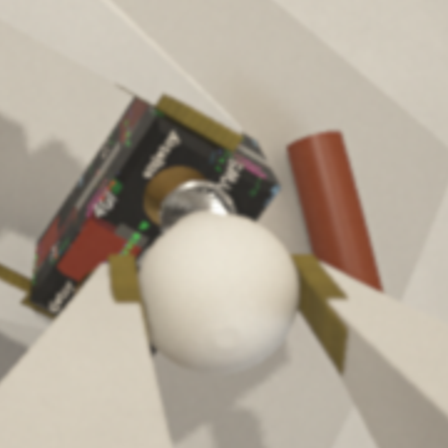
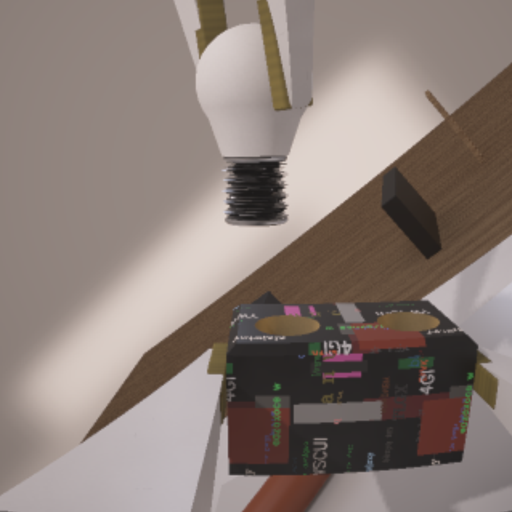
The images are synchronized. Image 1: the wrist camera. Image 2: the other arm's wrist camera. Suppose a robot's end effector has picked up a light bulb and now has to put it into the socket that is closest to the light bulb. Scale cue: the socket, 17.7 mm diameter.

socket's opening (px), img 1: (177, 198)
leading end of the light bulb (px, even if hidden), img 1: (196, 214)
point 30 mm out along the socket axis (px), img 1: (190, 253)
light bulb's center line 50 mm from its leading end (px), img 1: (227, 335)
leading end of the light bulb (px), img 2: (256, 221)
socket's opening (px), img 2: (287, 325)
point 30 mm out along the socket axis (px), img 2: (288, 216)
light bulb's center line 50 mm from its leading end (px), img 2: (253, 27)
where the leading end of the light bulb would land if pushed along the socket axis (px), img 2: (256, 329)
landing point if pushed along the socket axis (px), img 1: (183, 165)
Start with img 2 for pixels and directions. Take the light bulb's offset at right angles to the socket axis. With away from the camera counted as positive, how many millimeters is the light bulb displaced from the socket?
-4.1 mm
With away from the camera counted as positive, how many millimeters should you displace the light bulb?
4.1 mm
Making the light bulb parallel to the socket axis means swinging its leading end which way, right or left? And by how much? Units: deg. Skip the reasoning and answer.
left, 1°
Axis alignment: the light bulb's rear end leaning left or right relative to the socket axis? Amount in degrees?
left, 1°
